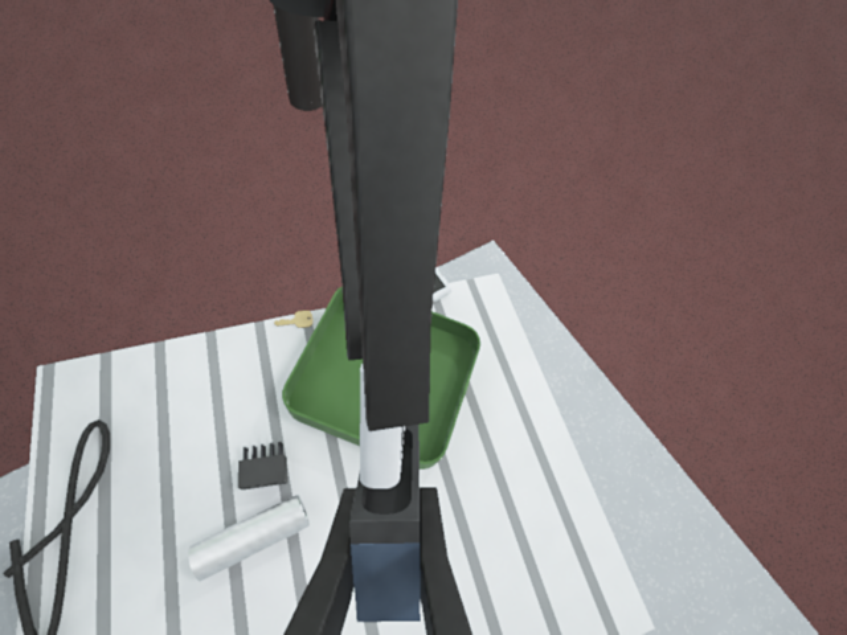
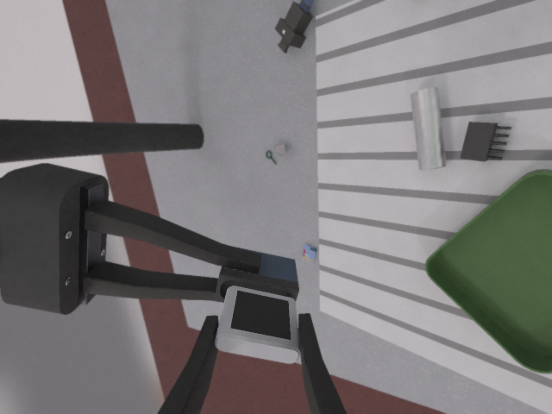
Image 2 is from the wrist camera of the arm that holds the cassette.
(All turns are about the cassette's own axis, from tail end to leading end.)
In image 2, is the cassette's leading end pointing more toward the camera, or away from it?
away
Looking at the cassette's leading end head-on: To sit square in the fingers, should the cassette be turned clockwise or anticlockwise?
clockwise
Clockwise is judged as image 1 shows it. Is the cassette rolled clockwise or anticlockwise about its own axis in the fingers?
clockwise
